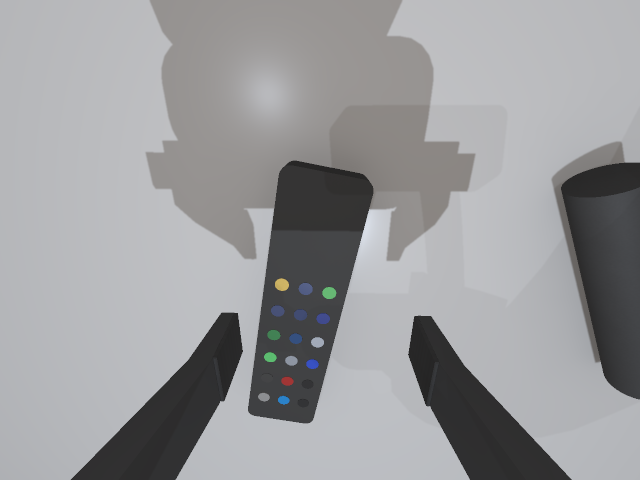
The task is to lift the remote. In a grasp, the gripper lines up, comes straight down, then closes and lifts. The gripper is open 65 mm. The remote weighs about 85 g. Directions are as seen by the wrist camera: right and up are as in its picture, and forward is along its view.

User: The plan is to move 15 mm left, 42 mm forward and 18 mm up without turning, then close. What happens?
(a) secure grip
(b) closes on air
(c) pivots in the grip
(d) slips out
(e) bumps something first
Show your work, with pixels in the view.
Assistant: Open fingertips: (235, 272) and (357, 274)
Their height above the table: 6 mm
Way in: clear.
The fingers overlap it by 11 mm from their tips.
Width at the pads: 43 mm
Once gripped, the pads press on it about 5° from head-on.
Weight: about 85 g
Center of mass: (300, 311), 23 mm horizontally from the middle of where it's gripped
The pads can hold that.
Answer: a

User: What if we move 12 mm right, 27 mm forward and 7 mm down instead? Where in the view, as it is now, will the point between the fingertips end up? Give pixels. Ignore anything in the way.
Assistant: (348, 330)

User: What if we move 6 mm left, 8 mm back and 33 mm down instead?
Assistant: (309, 436)

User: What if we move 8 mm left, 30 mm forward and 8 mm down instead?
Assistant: (308, 329)

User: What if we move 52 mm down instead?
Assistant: (325, 471)

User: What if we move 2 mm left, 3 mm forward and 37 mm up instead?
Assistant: (320, 238)

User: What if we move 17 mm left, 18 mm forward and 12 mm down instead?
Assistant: (285, 347)

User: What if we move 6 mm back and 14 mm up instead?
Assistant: (325, 300)

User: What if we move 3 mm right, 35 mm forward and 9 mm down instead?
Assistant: (329, 327)
